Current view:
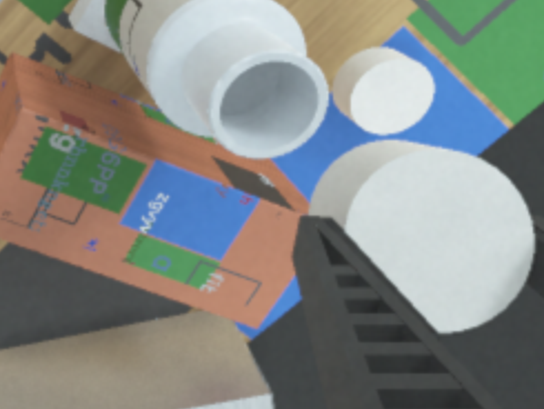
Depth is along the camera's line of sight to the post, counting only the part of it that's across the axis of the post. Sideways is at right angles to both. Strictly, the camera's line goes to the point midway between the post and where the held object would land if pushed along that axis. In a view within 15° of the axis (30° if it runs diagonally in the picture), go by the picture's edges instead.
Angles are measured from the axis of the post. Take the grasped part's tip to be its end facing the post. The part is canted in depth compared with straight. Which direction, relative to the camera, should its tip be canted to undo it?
Toward the camera

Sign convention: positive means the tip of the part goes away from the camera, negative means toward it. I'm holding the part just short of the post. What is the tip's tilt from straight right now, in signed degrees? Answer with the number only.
16.1

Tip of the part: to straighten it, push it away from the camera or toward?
Toward

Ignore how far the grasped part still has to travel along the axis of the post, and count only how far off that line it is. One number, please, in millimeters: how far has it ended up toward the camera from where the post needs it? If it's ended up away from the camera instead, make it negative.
-13.4 mm

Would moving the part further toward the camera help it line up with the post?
Yes

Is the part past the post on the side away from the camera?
Yes

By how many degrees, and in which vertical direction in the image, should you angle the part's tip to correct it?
12.9° up

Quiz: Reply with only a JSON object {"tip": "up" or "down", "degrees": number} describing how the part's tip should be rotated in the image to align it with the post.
{"tip": "up", "degrees": 12.9}

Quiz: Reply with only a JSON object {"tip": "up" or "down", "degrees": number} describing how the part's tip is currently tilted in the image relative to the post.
{"tip": "down", "degrees": 12.9}
